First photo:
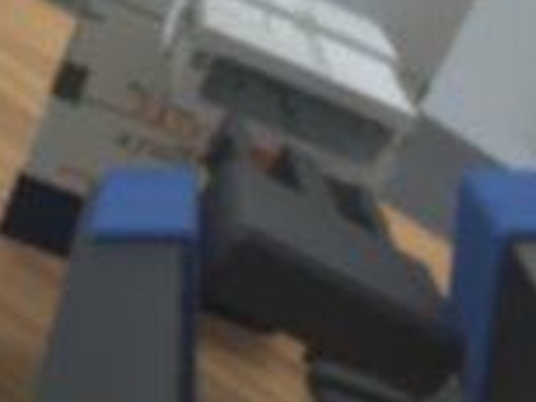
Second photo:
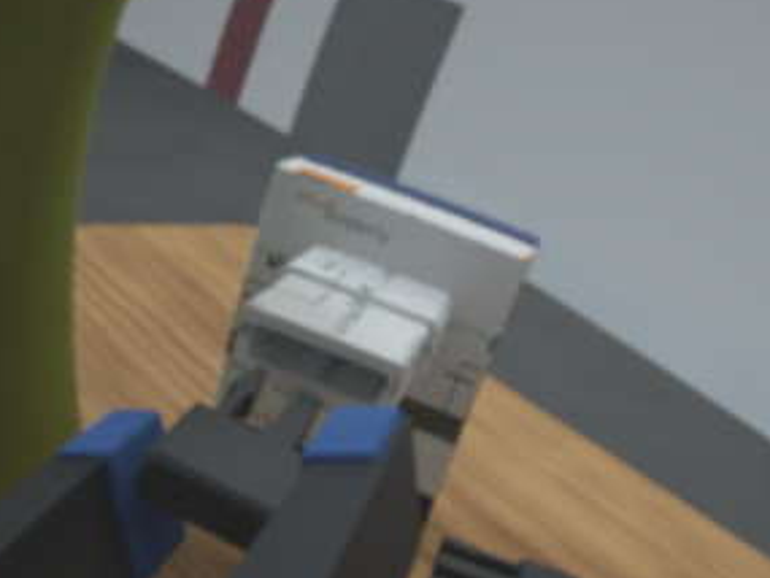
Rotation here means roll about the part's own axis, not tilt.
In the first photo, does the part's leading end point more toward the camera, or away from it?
Away

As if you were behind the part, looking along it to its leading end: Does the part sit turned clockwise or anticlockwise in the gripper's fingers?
Clockwise
